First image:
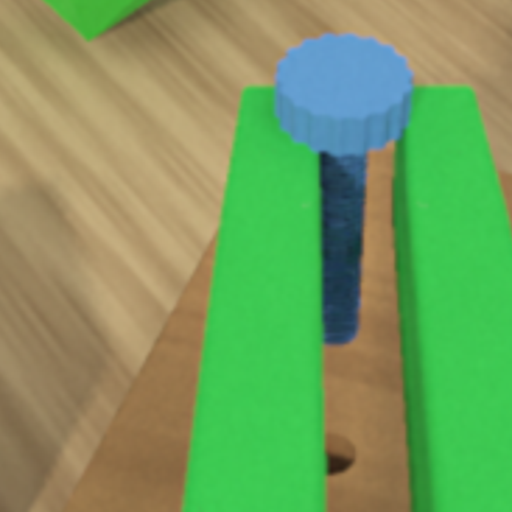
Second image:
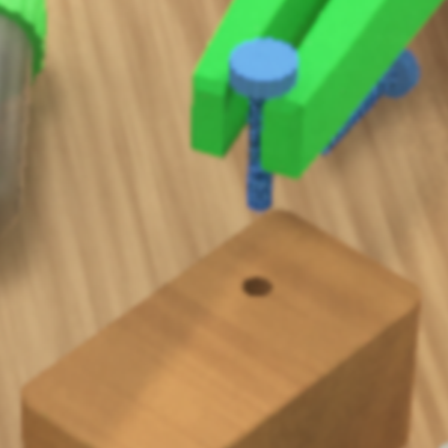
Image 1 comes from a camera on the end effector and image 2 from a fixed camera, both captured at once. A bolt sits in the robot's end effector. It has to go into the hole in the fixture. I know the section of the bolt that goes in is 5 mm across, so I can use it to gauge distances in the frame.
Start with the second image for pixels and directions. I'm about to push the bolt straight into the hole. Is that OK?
Yes. It's lined up and straight, so slide it straight in.
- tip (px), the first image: (334, 329)
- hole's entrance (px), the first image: (329, 453)
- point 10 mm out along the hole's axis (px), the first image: (331, 392)
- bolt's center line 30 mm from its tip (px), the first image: (343, 97)
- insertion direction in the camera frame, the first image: [0.00, 0.76, 0.66]
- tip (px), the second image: (259, 204)
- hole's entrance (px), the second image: (256, 286)
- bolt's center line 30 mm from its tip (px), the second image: (263, 70)
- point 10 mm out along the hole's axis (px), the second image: (258, 245)
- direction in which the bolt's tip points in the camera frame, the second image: [0.03, 0.72, 0.69]
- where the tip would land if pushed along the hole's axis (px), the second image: (256, 285)
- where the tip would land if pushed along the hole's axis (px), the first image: (331, 455)
